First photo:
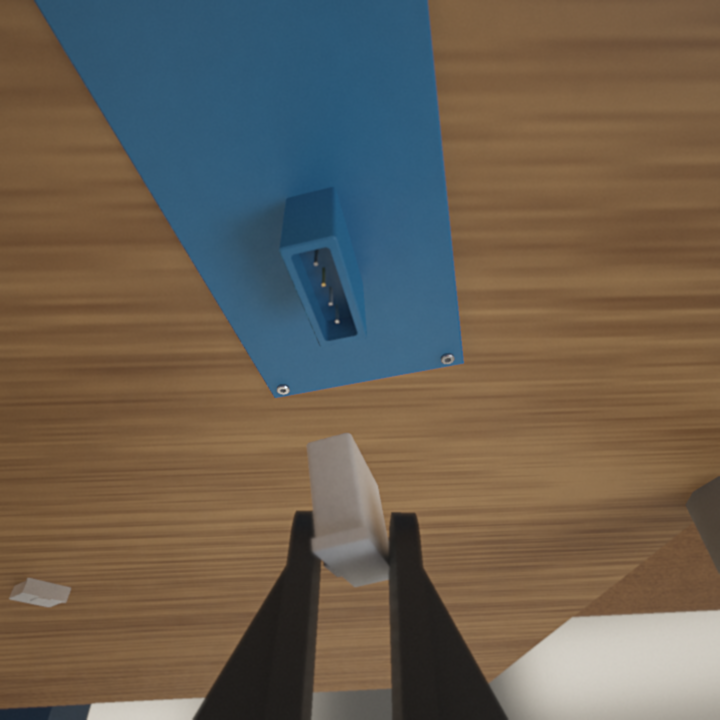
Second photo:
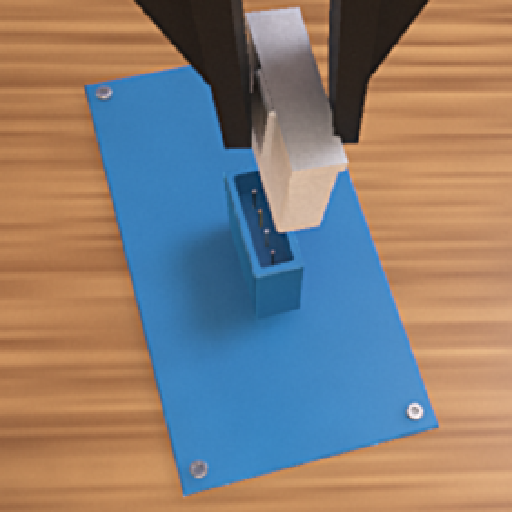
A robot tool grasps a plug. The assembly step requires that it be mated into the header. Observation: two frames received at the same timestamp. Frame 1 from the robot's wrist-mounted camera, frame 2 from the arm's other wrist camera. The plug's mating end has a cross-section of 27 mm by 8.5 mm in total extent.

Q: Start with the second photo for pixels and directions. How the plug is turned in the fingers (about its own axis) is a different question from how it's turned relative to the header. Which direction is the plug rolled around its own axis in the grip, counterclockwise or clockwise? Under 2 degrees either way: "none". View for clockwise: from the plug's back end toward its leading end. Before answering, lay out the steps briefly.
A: Across its leading end, its midline runs from (258, 168) to (301, 162)
Square in the fingers, that would run from (257, 163) to (302, 167)
So it's rolled about 14° counterclockwise
Answer: counterclockwise
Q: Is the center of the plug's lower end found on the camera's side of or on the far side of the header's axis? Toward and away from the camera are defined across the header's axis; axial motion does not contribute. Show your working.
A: The second photo: leading end at (280, 165), header at (263, 217)
The first photo: leading end at (345, 466), header at (327, 298)
Let g be the gap along the axis, d the offset away from the second photo's camera, and s the offset to the right in the second photo
s ≈ 3.7 mm
In the second photo it looks 9.2 mm out along the axis: 0.58 g + 0.82 d - 0.02 s = 9.2
In the first photo it looks 34.1 mm out along the axis: 0.64 g - 0.77 d - 0.02 s = 34.1
Solving: g = 36.2 mm, d = -14.3 mm
Answer: camera's side
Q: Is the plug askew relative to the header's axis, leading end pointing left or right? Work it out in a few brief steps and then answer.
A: Leading end at (280, 165)
10 mm back along its center line: (287, 128)
If it were straight, that would be at (280, 125)
The difference has a component of 6.8 px right
At about 5.78 px/mm, that's 6.8 / 5.78 = 1.2 mm
Its back end leans asin(1.2 / 10) = 7° that way, so its leading end points left
Answer: left
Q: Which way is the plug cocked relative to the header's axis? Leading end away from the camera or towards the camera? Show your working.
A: Leading end at (280, 165)
10 mm back along its center line: (287, 128)
If it were straight, that would be at (280, 125)
The difference has a component of 3.3 px towards the camera
At about 4.82 px/mm, that's 3.3 / 4.82 = 0.7 mm
Its back end leans asin(0.7 / 10) = 4° that way, so its leading end points away from the camera
Answer: away
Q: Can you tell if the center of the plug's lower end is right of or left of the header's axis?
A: right
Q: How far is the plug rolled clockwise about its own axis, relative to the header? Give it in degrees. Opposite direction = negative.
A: 0
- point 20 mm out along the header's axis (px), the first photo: (326, 360)
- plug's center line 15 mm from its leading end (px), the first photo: (356, 540)
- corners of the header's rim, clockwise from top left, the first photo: (289, 255), (329, 246), (358, 335), (325, 341)
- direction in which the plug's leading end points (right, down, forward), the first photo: [-0.16, -0.77, 0.62]
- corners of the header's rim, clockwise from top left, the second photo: (232, 175), (265, 168), (295, 260), (260, 268)
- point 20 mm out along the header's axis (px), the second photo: (261, 161)
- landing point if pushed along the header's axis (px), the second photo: (278, 269)
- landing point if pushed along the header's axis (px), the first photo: (342, 341)
